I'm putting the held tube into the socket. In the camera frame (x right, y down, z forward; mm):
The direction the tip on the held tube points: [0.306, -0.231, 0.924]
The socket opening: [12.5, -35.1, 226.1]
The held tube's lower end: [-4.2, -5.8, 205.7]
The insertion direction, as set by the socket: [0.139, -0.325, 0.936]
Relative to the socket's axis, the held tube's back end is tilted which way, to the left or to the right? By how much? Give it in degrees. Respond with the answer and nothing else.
Left, 10°
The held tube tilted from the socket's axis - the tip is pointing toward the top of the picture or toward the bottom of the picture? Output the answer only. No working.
Down
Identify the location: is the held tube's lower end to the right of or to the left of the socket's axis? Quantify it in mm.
Left, 12.6 mm
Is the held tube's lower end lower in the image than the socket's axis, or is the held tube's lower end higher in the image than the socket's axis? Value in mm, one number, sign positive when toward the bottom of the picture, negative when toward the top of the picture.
21.0
